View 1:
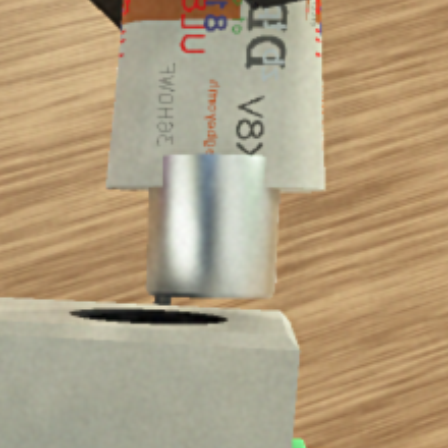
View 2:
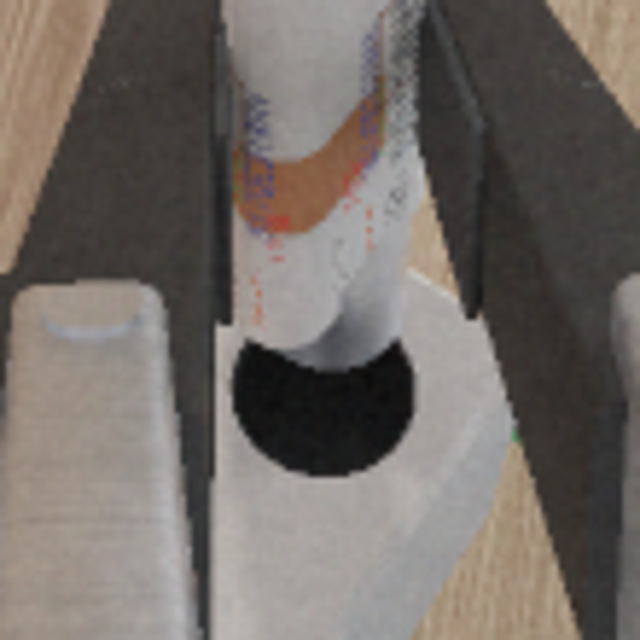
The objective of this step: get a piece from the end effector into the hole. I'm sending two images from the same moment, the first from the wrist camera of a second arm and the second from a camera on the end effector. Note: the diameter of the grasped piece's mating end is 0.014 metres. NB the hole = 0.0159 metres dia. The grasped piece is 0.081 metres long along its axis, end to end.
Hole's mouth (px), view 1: (148, 316)
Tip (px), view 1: (209, 296)
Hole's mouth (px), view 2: (324, 387)
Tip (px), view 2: (330, 303)
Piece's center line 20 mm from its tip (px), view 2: (329, 185)
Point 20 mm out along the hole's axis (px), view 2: (334, 276)
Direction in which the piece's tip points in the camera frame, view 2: [0.02, 0.68, 0.74]
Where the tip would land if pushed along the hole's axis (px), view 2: (329, 314)
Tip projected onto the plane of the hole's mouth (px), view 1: (208, 315)
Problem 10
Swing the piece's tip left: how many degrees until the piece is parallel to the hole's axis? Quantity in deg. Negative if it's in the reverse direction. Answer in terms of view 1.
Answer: 1
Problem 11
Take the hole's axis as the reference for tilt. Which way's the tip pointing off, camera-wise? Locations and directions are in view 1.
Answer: Toward the camera.
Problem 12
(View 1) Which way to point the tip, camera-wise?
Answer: Away from the camera.
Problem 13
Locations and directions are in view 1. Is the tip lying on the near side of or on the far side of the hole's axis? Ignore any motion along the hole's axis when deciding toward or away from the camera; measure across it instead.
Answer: Far side
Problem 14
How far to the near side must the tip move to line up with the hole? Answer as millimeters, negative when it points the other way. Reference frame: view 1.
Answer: 3
